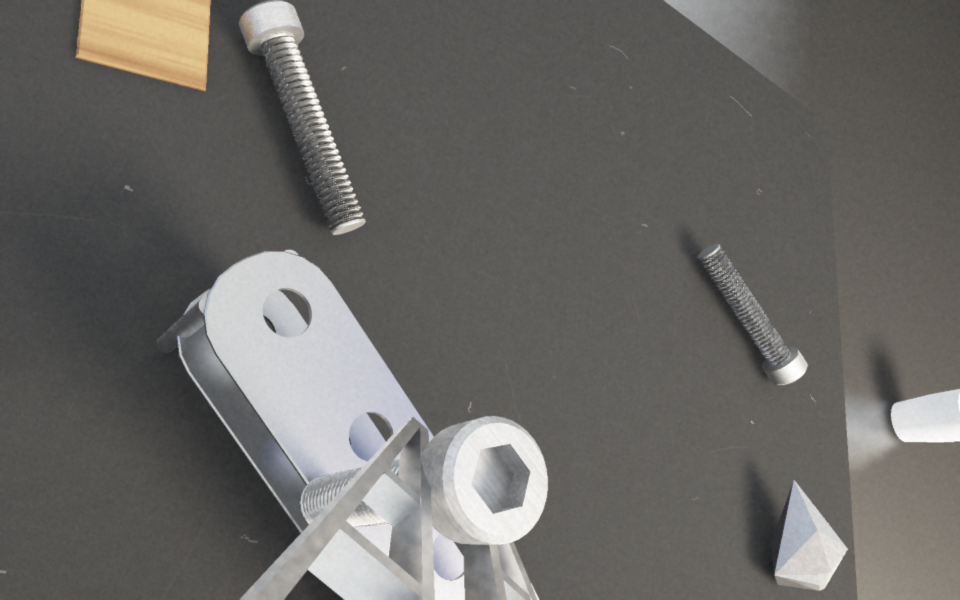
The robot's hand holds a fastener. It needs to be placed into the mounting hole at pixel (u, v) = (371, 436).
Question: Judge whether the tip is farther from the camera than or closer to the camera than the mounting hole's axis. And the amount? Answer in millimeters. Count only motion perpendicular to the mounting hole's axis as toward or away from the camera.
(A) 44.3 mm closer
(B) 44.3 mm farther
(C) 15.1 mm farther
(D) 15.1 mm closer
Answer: D
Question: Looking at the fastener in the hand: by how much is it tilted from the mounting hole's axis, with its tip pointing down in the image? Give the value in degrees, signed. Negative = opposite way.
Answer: 1
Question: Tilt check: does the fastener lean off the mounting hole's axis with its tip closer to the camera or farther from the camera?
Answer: Farther
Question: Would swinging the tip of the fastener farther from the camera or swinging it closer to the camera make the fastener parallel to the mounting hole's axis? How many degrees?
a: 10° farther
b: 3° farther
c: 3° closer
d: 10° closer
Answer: c
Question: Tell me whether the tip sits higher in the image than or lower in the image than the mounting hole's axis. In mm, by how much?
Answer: Lower, 13.3 mm
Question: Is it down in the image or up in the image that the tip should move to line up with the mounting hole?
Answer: Up
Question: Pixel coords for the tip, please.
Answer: (324, 501)
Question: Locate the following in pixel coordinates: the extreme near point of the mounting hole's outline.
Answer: (349, 439)
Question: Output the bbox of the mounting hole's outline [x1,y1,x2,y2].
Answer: [348, 411, 393, 462]
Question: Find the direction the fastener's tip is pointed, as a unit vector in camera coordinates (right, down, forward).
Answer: [-0.52, 0.27, 0.81]
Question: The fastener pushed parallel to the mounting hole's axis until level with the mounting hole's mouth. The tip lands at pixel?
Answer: (320, 502)
